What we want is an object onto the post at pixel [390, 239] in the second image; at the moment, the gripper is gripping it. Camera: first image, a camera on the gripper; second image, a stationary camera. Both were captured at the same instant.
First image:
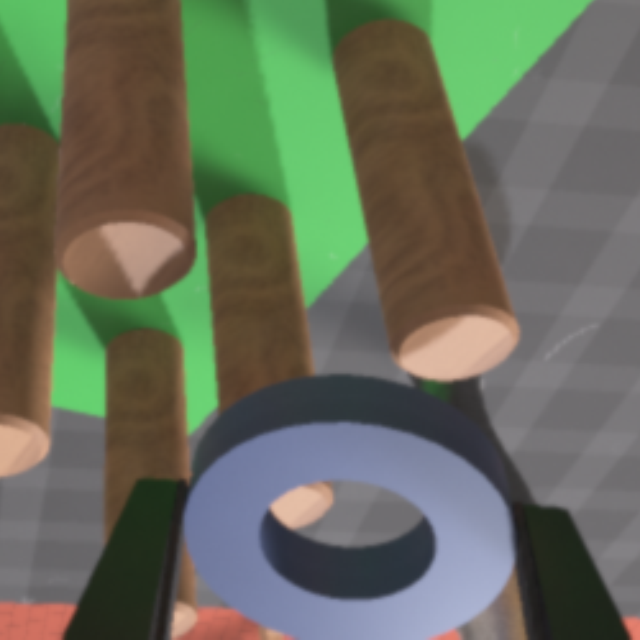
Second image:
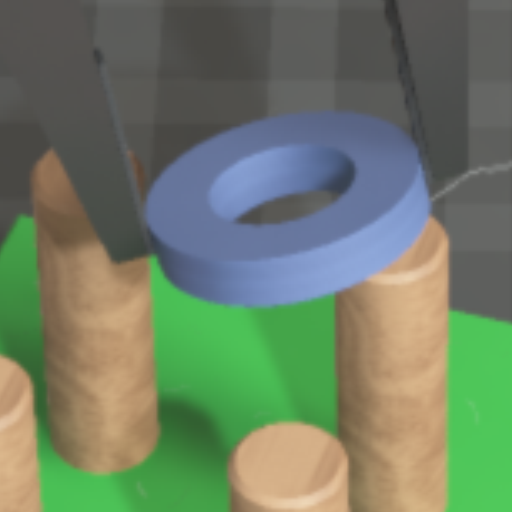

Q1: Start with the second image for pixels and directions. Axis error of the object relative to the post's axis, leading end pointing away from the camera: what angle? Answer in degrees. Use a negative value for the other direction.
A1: -13

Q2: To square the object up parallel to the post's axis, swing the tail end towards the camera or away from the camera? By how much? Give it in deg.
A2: towards, 13 degrees

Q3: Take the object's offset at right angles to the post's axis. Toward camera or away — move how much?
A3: 11.4 mm away from the camera.

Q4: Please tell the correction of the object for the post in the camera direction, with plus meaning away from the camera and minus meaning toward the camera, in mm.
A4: +11.4 mm

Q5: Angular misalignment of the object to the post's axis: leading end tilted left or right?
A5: right

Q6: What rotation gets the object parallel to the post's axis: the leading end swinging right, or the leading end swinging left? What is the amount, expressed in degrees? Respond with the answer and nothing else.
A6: left, 11 degrees

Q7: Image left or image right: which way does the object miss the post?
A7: Image left
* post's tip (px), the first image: [456, 349]
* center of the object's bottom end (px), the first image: [346, 489]
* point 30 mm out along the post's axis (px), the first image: [519, 599]
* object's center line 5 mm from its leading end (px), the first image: [346, 524]
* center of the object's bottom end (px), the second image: [293, 231]
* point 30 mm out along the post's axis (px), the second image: [389, 78]
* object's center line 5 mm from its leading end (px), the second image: [286, 200]
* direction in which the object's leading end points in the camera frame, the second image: [0.17, 0.83, 0.53]
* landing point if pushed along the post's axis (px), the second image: [295, 297]
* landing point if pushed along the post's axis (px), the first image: [331, 395]

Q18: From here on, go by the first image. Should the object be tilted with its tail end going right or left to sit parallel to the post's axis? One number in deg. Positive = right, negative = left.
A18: 6

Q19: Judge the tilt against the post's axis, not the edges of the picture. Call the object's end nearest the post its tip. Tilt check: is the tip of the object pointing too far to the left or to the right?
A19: right
